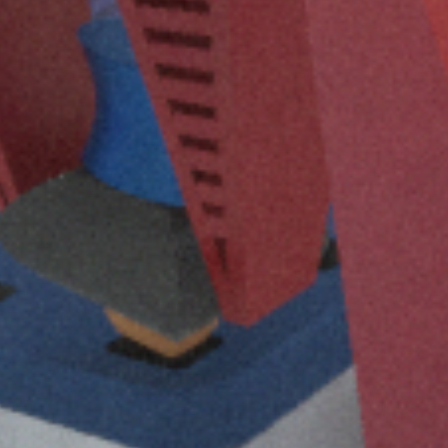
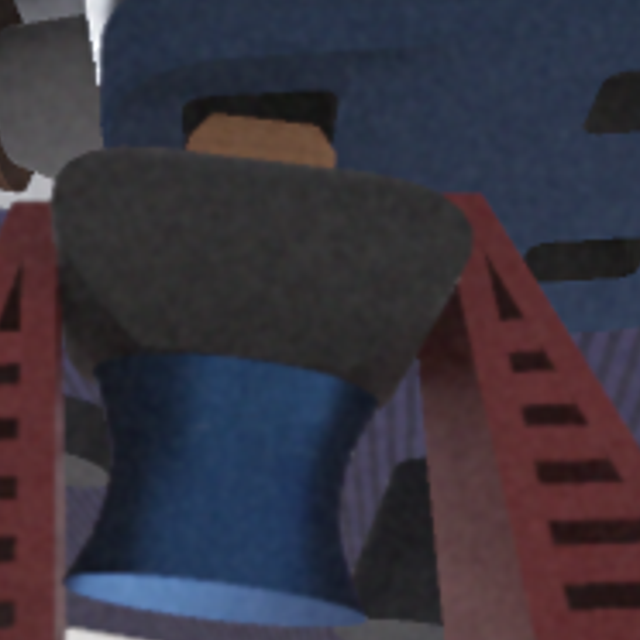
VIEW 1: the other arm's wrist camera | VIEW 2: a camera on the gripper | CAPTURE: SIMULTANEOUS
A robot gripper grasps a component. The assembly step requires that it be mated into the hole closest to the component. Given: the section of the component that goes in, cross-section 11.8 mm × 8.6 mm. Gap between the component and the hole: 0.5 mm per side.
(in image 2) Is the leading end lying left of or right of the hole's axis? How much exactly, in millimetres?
0.0 mm
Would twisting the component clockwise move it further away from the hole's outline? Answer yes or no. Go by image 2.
Yes
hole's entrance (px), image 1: (163, 344)
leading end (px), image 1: (161, 332)
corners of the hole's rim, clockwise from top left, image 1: (98, 350), (146, 318), (229, 339), (181, 372)
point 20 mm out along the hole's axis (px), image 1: (138, 193)
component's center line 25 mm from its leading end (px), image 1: (157, 149)
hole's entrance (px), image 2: (259, 125)
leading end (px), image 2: (261, 142)
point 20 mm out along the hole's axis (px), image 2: (278, 346)
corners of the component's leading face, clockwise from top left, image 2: (206, 113), (323, 126), (312, 169), (201, 156)
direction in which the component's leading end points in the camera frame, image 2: [0.12, -0.91, 0.40]
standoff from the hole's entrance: 1.6 mm
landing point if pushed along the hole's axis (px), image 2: (259, 125)
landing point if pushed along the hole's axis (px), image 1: (163, 344)
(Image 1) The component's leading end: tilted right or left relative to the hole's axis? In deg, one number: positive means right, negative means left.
-6.9
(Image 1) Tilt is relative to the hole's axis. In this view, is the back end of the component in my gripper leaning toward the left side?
No
